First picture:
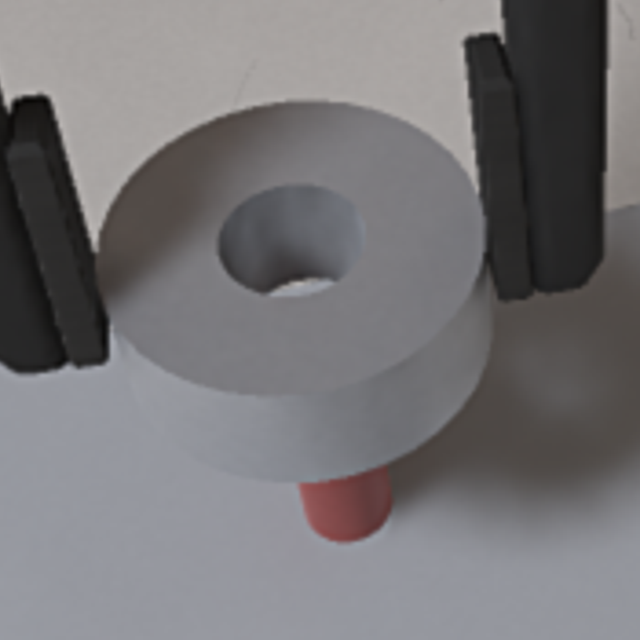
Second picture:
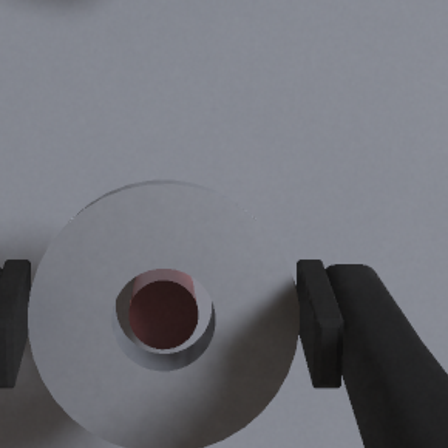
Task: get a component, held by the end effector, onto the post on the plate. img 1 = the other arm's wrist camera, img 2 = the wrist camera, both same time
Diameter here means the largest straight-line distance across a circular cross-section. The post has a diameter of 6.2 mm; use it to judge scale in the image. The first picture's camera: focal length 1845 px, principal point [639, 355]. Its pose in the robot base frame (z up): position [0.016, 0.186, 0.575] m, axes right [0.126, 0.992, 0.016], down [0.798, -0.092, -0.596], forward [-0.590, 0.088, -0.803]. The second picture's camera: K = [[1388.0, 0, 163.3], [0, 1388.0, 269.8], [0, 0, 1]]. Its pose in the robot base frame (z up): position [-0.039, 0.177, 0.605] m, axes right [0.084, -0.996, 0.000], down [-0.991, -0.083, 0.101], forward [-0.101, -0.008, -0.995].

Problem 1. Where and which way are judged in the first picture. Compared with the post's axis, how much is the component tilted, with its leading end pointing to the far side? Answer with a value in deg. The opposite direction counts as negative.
0
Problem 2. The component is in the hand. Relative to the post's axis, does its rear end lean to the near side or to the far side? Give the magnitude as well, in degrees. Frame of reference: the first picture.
0 deg
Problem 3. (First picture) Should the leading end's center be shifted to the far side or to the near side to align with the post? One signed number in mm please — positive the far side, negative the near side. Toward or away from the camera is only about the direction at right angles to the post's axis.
+1
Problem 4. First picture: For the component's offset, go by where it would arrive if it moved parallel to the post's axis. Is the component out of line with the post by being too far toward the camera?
Yes
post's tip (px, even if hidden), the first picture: [313, 335]
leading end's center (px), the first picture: [311, 333]
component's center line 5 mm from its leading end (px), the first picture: [300, 281]
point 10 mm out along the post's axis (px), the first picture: [291, 230]
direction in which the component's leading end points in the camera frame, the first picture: [-0.02, 0.60, 0.80]
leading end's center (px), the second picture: [163, 306]
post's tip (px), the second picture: [163, 315]
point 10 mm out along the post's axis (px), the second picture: [163, 331]
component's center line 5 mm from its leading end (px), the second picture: [163, 313]
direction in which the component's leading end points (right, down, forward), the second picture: [0.00, -0.10, 0.99]
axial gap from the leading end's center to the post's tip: 2 mm
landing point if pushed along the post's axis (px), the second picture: [163, 303]
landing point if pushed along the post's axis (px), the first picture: [314, 348]
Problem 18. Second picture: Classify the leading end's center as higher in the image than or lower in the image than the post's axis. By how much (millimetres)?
higher, 1 mm
